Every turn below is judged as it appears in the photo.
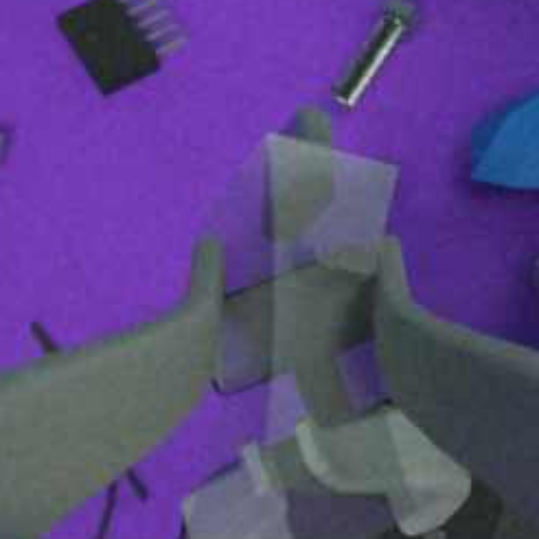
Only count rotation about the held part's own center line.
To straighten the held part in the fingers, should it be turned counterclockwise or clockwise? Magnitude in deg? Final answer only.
counterclockwise, 25 degrees
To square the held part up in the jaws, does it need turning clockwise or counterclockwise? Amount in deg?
counterclockwise, 25 degrees
